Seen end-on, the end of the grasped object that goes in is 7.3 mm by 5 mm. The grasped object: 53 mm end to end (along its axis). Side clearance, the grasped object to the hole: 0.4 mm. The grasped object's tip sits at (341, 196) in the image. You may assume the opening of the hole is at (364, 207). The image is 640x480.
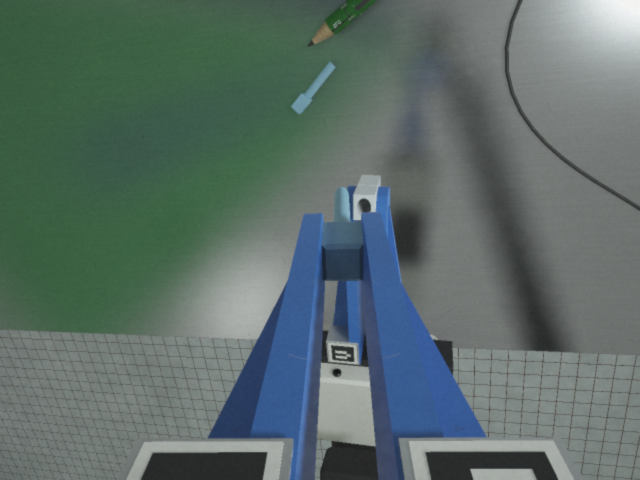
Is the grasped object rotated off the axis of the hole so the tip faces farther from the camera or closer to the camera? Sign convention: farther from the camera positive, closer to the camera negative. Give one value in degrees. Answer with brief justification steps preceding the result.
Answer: Tip at (341, 196)
50 mm back along its center line: (342, 259)
If it were straight, that would be at (310, 259)
The difference has a component of 11.0 px closer to the camera
At about 3.5 px/mm, that's 11.0 / 3.5 = 3.1 mm
Its tail end leans asin(3.1 / 50) = 4° that way, so its tip points farther from the camera
Final answer: +4
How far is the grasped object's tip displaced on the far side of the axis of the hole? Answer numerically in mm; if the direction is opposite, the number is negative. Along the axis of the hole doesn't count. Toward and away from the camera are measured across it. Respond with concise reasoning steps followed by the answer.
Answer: Tip at (341, 196), hole at (364, 207)
Gap along the axis ≈ 26.9 mm
Pushed straight in, it lands at (352, 175)
Its miss has a component of 25.2 px closer to the camera
Scale that way ≈ 2.35 px/mm
Offset = 25.2 / 2.35 = 10.7 mm
Final answer: -10.7
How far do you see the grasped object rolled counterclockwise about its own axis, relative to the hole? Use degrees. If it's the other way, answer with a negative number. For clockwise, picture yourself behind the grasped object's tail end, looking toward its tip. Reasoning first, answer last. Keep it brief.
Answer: Across its tip, its midline runs from (334, 197) to (348, 196)
Matched to the hole, that would run from (334, 197) to (348, 196)
So it's rolled about 0°
Final answer: 0
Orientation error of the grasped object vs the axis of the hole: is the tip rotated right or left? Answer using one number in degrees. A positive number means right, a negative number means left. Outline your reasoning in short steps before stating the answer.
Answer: Tip at (341, 196)
50 mm back along its center line: (342, 259)
If it were straight, that would be at (310, 259)
The difference has a component of 29.6 px right
At about 3.97 px/mm, that's 29.6 / 3.97 = 7.5 mm
Its tail end leans asin(7.5 / 50) = 9° that way, so its tip points left
Final answer: -9
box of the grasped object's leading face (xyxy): [334, 186, 348, 206]
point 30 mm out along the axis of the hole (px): (354, 236)
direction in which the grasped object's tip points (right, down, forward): [0.02, -0.40, 0.92]
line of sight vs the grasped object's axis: 18 deg
